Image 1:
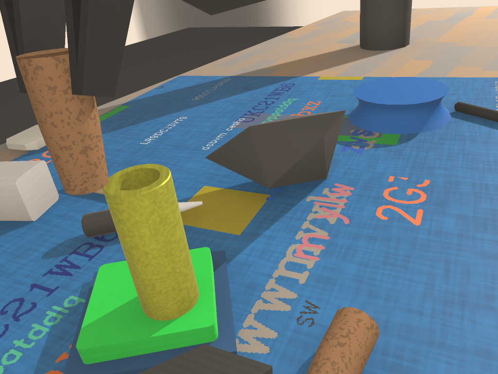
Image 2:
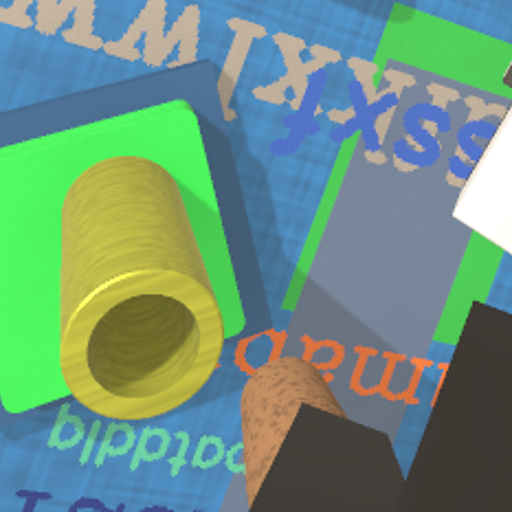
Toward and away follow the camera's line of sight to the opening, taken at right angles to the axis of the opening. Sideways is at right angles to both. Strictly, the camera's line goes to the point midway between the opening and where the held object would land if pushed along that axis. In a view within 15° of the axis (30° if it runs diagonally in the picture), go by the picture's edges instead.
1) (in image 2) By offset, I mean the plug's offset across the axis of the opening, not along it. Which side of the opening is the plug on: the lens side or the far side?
the far side
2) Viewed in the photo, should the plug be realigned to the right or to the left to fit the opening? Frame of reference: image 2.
Left
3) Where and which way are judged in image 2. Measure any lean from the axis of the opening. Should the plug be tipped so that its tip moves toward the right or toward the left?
Its tip should move toward the left.
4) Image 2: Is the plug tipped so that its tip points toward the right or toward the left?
Its tip points toward the right.
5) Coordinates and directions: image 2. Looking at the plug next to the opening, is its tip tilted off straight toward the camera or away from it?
Its tip is tilted off away from the camera.
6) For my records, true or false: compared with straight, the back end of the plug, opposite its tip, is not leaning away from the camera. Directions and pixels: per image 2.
True
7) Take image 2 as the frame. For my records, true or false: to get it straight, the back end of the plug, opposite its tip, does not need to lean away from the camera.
False
